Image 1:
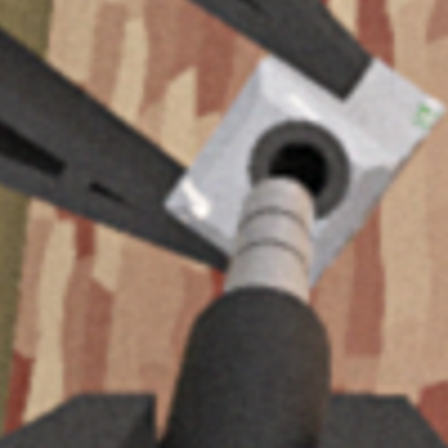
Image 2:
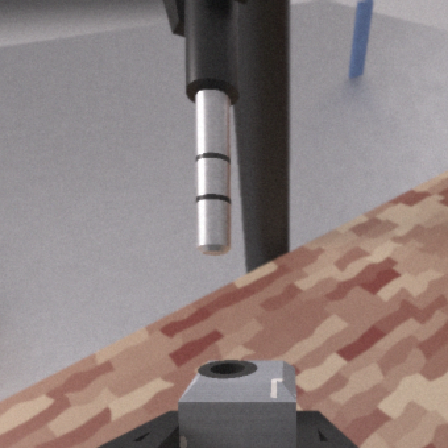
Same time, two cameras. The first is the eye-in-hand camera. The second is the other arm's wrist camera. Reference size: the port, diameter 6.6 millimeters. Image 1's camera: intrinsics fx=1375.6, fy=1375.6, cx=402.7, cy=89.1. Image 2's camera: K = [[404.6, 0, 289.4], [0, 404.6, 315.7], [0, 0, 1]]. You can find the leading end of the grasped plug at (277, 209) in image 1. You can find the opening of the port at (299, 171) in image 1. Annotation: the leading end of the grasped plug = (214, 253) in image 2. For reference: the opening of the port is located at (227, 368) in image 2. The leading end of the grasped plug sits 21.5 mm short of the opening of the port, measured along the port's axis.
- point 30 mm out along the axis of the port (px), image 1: (217, 236)
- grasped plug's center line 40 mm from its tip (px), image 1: (248, 422)
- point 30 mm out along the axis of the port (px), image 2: (222, 204)
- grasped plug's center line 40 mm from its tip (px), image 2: (212, 42)
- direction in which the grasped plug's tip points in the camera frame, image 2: [0.02, 1.00, -0.04]
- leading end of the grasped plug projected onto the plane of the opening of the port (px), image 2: (217, 365)
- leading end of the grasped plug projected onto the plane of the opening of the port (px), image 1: (327, 166)
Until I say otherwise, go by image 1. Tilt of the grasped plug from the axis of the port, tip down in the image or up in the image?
up
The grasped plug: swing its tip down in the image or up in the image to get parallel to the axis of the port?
down
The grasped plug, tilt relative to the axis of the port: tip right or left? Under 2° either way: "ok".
left
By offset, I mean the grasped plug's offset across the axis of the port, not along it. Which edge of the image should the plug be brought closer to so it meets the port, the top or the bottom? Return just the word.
bottom
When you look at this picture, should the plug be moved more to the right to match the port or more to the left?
left
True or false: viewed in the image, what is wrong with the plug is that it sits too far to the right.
True
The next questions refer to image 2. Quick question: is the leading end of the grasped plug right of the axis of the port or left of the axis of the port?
left
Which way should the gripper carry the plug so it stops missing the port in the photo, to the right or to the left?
It should carry it to the right.
